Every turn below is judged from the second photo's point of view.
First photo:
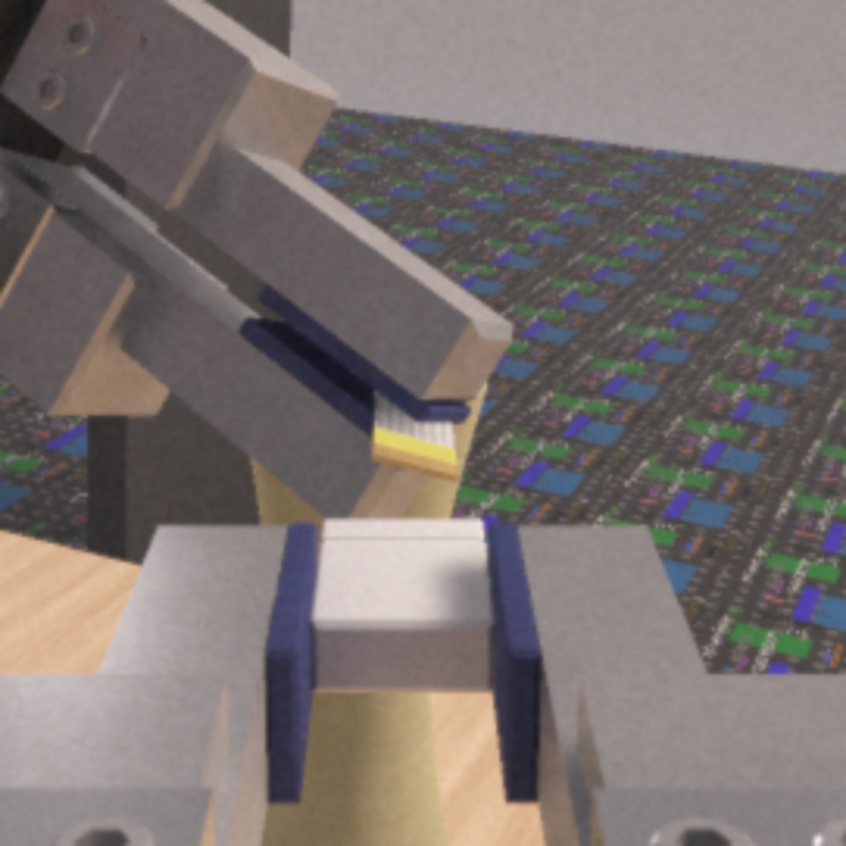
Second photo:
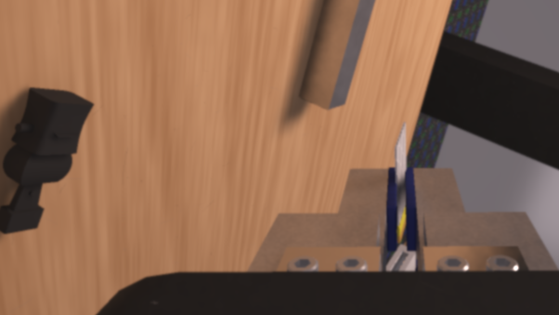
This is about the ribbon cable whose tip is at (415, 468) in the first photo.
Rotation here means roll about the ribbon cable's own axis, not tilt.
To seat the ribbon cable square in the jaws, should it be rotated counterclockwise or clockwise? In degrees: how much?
15° counterclockwise
